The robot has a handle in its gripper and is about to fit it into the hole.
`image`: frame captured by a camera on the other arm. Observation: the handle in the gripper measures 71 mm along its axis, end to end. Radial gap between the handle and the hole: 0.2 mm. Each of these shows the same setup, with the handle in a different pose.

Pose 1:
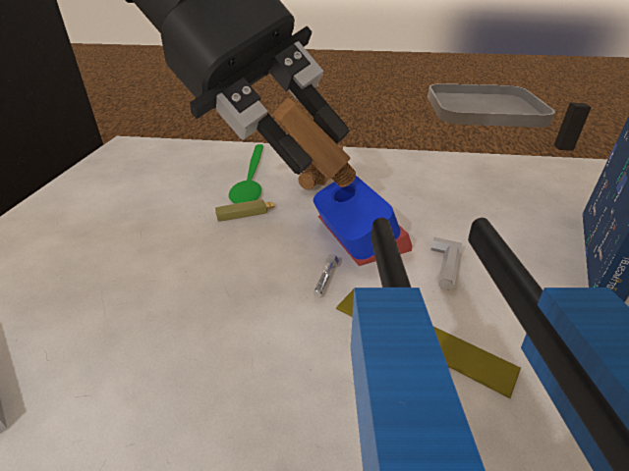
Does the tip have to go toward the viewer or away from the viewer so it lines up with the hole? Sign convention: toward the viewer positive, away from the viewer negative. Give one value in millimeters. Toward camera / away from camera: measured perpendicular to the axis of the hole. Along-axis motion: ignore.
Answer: 2
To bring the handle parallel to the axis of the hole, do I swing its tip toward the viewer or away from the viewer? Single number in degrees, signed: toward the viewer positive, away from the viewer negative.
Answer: 4
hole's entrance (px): [344, 192]

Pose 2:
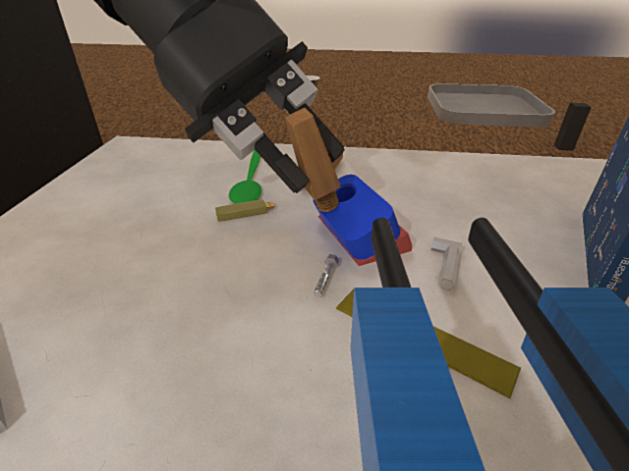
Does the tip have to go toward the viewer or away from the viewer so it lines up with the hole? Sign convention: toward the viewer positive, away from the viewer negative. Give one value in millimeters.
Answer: -7
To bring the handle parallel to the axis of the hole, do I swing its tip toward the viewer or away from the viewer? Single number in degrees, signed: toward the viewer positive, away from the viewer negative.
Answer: 3
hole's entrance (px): [344, 192]

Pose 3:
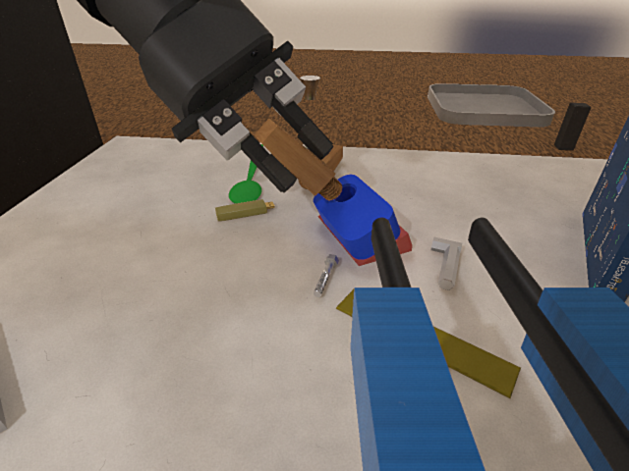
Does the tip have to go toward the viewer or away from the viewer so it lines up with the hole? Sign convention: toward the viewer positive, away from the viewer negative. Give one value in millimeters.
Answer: -2
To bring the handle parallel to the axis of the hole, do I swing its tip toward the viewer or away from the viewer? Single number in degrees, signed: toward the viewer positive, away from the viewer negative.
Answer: 7
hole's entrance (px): [344, 192]

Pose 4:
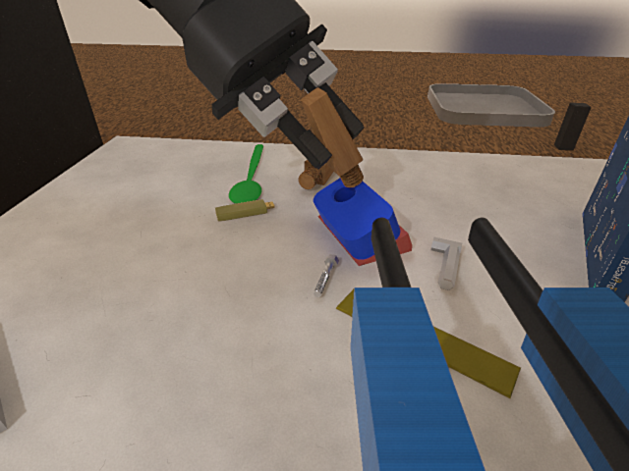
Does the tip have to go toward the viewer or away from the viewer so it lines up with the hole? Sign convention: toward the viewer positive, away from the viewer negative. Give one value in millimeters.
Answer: 6
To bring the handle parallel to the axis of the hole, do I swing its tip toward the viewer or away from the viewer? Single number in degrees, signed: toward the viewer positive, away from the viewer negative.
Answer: 1
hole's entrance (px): [344, 192]

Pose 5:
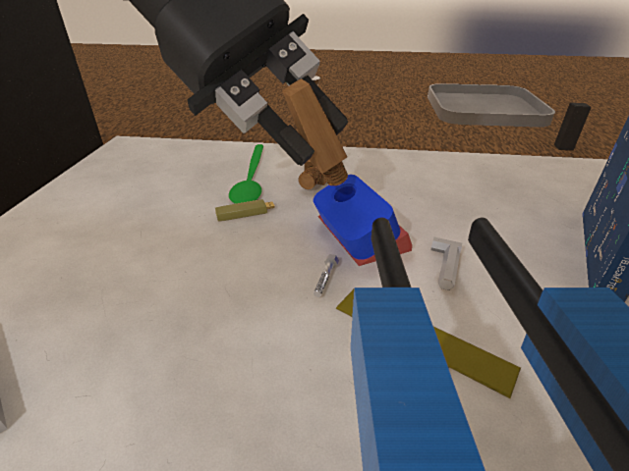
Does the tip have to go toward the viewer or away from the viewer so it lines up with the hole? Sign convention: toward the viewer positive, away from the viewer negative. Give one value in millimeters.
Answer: 0
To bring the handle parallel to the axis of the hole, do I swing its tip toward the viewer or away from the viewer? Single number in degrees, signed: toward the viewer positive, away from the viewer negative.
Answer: 0
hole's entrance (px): [344, 192]

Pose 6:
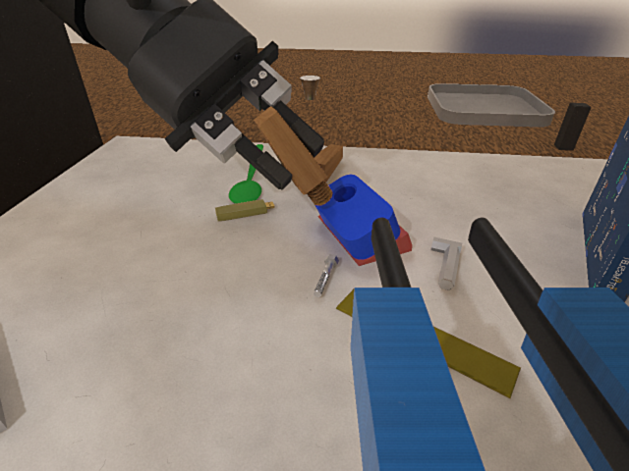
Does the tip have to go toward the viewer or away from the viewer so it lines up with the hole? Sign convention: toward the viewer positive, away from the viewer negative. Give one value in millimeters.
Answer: -6
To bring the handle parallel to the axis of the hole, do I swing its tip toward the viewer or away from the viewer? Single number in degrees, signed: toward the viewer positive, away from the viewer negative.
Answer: -3
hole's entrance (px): [344, 192]

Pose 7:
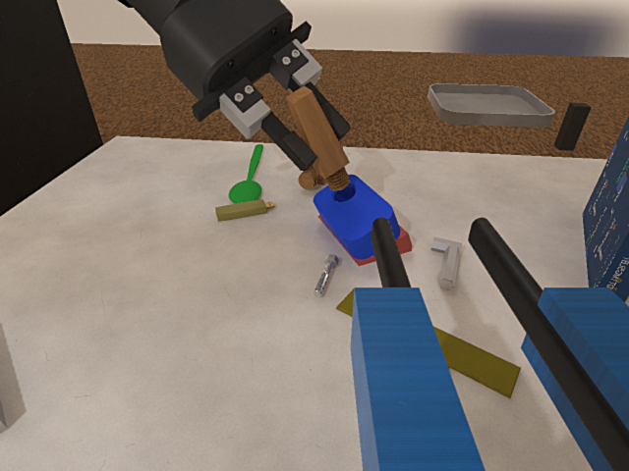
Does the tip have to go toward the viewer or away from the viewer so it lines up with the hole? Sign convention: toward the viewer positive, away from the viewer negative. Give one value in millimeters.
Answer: 0
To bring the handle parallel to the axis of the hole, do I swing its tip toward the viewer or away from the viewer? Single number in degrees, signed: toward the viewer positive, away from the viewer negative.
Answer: 0
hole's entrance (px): [344, 192]

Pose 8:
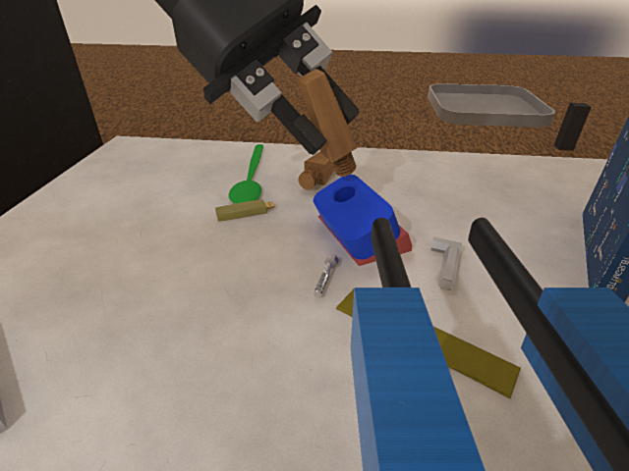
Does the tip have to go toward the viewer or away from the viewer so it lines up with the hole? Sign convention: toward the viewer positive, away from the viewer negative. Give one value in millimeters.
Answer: 8
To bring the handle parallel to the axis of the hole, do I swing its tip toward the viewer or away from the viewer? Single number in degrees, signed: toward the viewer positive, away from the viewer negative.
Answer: -1
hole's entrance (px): [344, 192]
